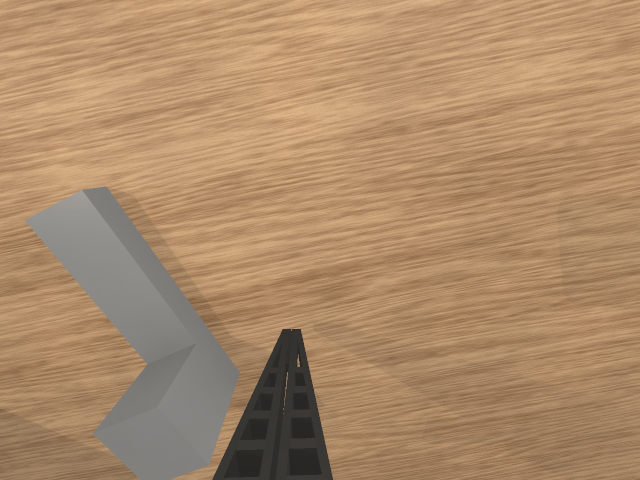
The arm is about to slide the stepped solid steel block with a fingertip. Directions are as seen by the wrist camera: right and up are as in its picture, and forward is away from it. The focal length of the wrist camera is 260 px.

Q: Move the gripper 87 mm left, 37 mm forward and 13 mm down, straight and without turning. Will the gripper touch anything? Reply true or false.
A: true

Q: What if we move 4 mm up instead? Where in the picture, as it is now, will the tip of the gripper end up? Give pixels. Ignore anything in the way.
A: (291, 324)

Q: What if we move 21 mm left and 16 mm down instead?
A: (246, 366)

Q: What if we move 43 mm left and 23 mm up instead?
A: (200, 284)
